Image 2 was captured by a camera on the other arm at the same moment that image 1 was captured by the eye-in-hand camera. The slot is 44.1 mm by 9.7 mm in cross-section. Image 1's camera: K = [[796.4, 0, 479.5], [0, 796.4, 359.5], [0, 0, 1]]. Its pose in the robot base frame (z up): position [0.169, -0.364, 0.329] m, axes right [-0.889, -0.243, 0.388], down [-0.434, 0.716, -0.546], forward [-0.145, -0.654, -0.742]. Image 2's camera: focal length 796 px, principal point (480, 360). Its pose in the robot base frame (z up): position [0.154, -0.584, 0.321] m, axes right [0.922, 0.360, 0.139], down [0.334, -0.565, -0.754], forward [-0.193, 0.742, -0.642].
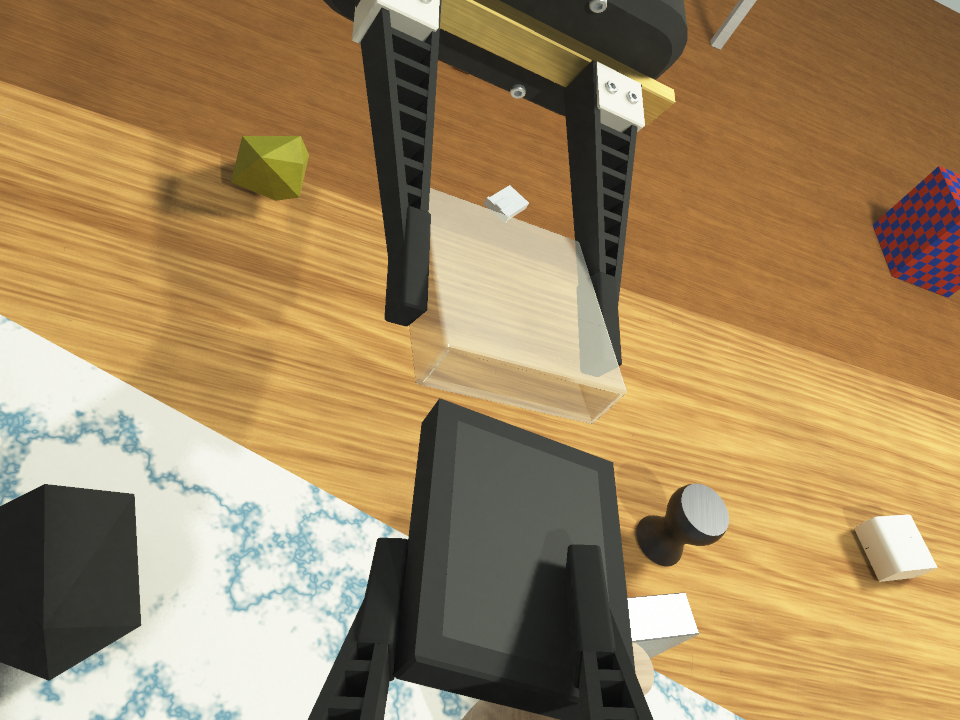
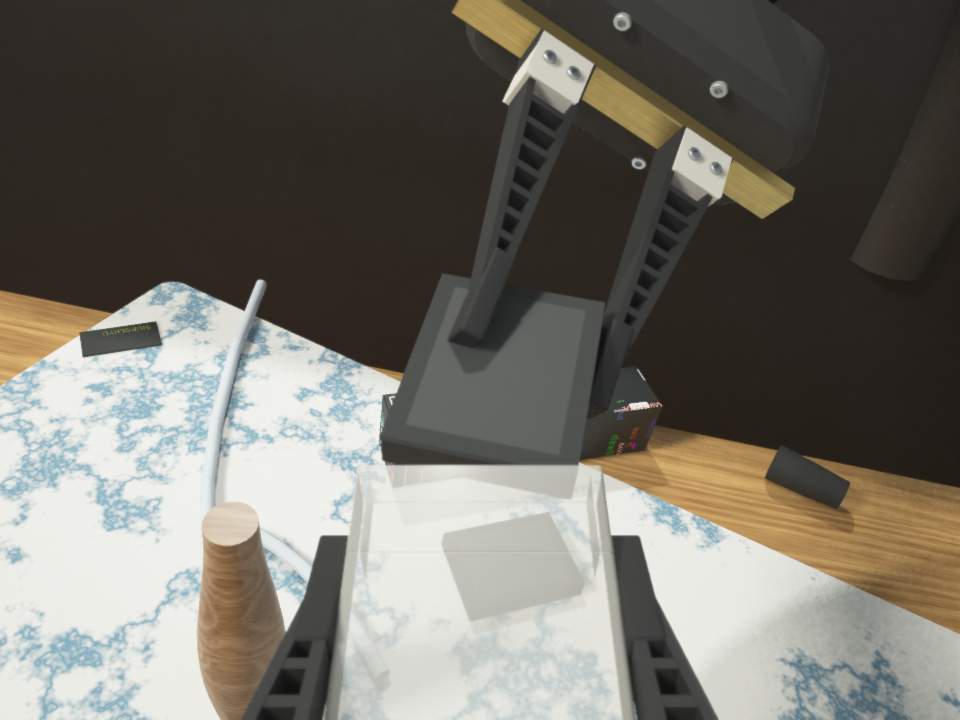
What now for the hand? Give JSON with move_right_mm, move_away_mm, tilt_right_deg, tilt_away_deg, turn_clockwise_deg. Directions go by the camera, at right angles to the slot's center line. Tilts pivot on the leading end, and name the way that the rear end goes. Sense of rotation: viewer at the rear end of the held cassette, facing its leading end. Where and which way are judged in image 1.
{"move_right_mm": 3.8, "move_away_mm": -6.1, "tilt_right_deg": 9, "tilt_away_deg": 9, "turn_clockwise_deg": 3}
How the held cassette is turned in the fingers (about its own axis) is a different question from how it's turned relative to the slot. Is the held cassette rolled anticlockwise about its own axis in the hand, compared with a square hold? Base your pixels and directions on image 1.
No
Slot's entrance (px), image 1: (525, 388)
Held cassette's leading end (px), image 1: (519, 440)
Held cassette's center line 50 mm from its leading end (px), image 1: (519, 658)
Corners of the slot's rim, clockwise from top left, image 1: (449, 353), (615, 395), (590, 418), (428, 380)
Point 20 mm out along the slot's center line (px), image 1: (542, 465)
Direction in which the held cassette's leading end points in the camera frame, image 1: [0.03, -0.70, 0.71]
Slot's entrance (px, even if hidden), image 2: (479, 485)
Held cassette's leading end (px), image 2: (475, 470)
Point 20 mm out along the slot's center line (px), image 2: (479, 411)
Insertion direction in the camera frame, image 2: [0.00, 0.71, -0.70]
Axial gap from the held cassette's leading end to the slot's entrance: 9.1 mm
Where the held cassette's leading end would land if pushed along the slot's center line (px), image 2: (475, 505)
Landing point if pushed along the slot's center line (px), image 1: (512, 407)
